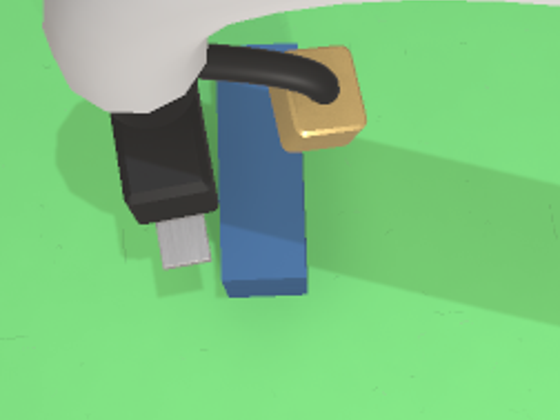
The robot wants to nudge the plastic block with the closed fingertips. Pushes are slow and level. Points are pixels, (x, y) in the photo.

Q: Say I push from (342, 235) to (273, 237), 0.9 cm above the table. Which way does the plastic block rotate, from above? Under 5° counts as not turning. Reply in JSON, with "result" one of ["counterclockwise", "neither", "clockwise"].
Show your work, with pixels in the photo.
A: In the photo, it goes mostly left.
The center of mass is at (262, 172). Projected to the push's height, it's at (263, 179).
The push's line passes below the center of mass.
Pushing left, below the center of mass, turns it clockwise.
Answer: {"result": "clockwise"}
